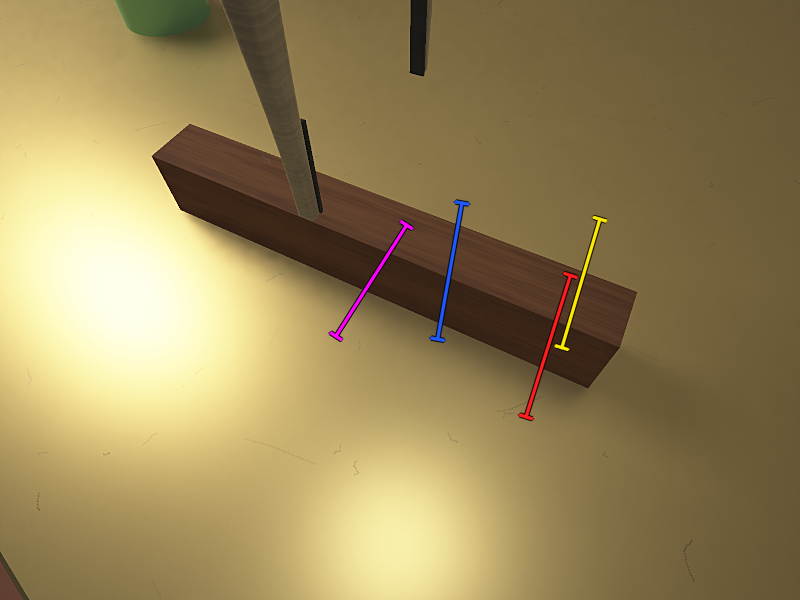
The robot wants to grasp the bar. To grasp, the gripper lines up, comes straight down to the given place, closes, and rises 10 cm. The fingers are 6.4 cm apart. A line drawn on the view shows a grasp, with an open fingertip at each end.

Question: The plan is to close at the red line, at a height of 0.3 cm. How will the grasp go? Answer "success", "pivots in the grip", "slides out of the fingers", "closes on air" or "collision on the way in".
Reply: success
